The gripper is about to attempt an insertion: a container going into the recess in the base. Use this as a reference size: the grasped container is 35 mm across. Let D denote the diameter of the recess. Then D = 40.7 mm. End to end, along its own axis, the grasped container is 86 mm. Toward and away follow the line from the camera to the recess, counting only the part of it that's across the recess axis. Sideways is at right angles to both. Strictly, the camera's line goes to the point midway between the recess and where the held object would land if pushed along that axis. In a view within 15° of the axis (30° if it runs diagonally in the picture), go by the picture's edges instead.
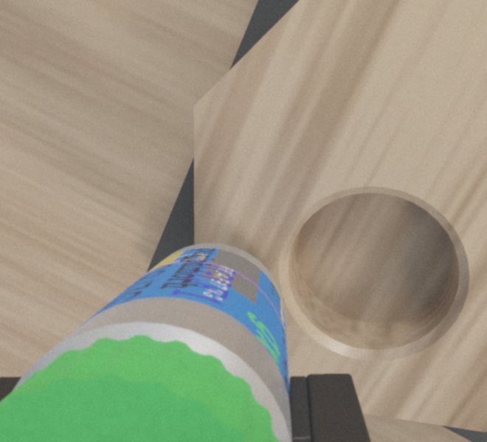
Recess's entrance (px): (370, 277)
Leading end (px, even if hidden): (212, 313)
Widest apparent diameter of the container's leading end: 128 px
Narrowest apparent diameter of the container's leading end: 124 px
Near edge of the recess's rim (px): (406, 201)
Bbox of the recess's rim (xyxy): [286, 195, 459, 353]
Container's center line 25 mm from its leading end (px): (198, 345)
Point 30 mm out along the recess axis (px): (364, 339)
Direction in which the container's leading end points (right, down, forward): [0.00, -0.09, 1.00]
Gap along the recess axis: 7.5 mm
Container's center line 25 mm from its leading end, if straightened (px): (174, 368)
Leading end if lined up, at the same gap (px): (369, 290)
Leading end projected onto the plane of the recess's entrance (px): (221, 300)

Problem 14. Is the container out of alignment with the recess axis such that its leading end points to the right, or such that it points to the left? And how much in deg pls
6° left

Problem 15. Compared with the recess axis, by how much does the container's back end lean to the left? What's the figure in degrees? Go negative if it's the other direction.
-6

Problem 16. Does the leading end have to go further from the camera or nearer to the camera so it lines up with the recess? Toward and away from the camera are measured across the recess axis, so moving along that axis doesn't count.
Nearer

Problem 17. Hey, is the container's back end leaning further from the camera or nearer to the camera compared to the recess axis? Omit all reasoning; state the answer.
Nearer

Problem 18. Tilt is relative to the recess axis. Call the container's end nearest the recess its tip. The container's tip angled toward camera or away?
away
